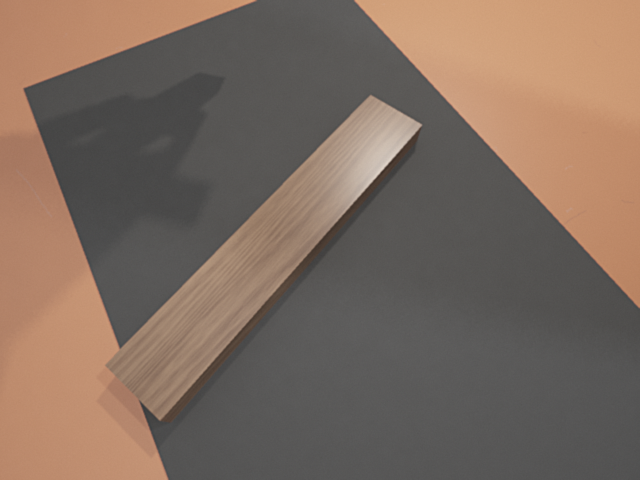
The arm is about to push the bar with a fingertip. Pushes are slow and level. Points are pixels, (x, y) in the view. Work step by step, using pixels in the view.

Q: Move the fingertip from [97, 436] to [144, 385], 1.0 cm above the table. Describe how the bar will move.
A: Center of mass: [284, 235]
The line of the push goes through the center of mass.
That leaves almost no lever to turn it.
Answer: It slides along with almost no turn.
